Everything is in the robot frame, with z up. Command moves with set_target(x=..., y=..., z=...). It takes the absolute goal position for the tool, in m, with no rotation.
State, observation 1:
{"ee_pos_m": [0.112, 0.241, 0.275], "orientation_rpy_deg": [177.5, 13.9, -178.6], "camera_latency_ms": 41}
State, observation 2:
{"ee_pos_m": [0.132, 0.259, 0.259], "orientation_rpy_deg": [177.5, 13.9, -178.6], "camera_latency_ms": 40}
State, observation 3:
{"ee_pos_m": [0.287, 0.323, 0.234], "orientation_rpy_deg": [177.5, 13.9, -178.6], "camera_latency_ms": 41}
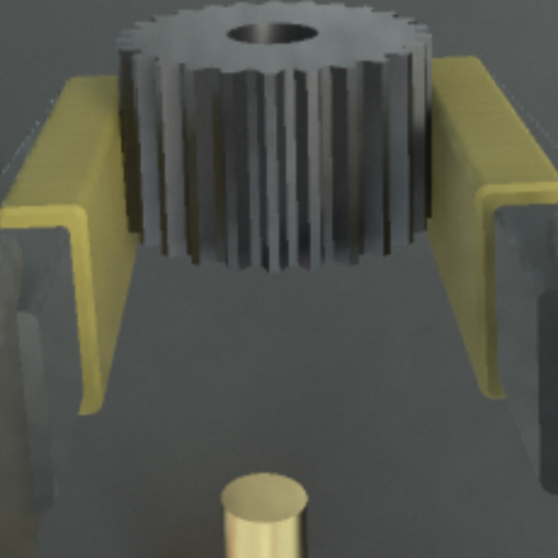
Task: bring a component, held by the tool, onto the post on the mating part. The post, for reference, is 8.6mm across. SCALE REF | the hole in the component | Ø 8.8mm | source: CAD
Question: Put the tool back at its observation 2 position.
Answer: set_target(x=0.132, y=0.259, z=0.259)
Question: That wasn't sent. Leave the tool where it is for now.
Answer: set_target(x=0.287, y=0.323, z=0.234)
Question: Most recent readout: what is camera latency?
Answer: 41 ms
